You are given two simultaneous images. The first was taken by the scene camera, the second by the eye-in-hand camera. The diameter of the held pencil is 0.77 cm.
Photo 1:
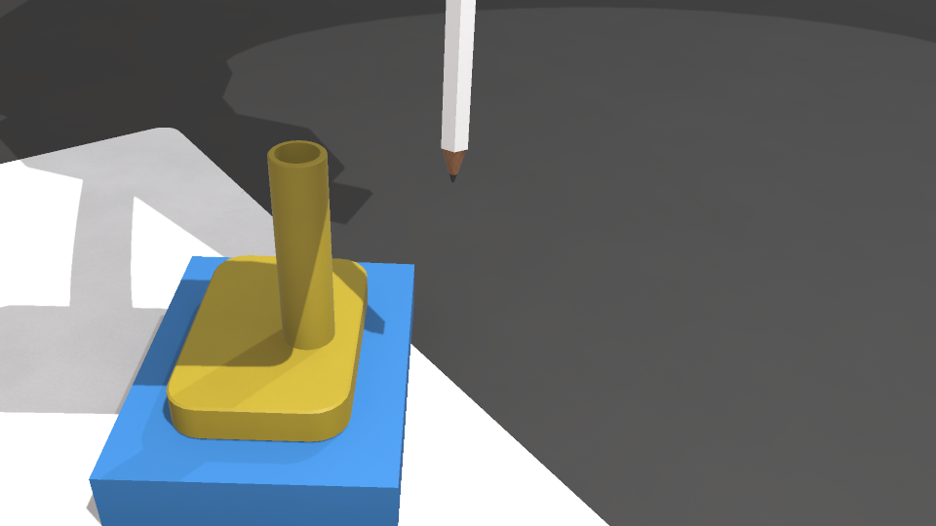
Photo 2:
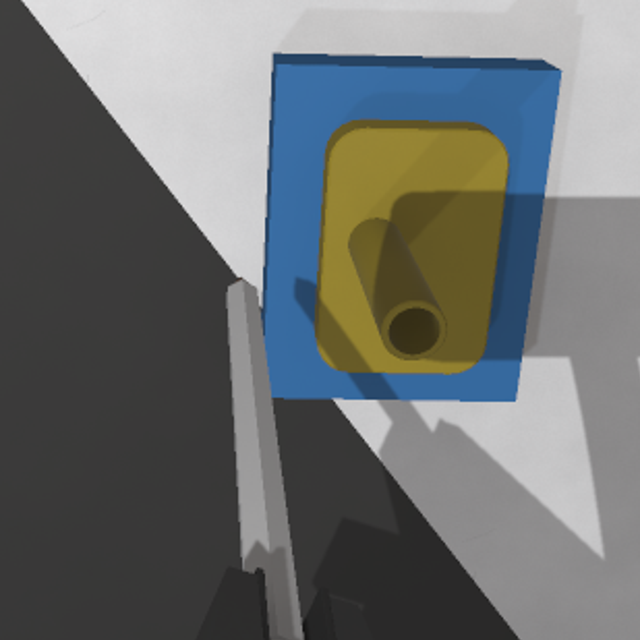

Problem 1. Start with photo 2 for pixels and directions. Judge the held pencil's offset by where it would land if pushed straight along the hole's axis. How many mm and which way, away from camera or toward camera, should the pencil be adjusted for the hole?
24.9 mm away from the camera.

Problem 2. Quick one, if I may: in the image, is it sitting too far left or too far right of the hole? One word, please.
left
